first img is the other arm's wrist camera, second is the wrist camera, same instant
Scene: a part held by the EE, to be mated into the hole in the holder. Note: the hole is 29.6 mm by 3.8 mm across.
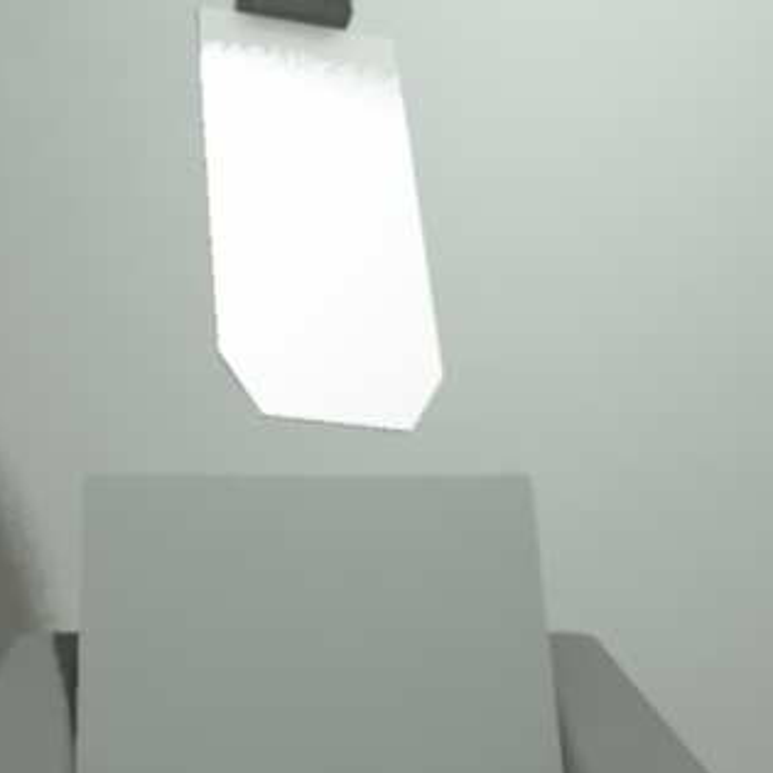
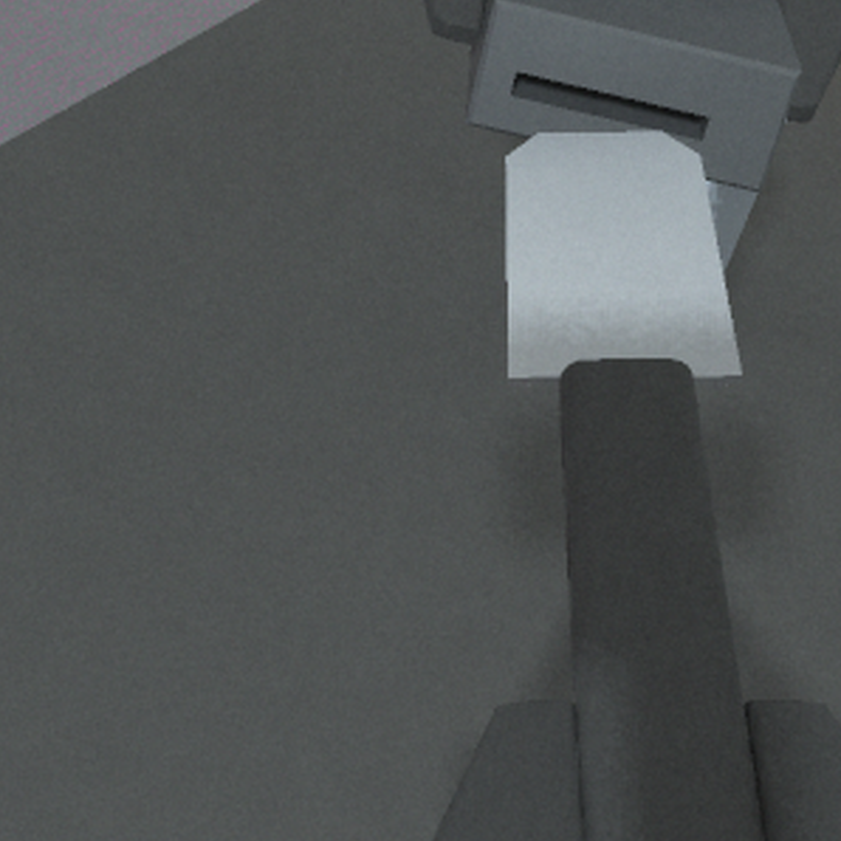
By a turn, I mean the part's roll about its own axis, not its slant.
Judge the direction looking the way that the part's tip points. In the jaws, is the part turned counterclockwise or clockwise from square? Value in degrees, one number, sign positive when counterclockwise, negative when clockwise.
0

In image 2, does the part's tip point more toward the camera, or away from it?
Away

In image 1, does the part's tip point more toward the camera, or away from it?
Toward
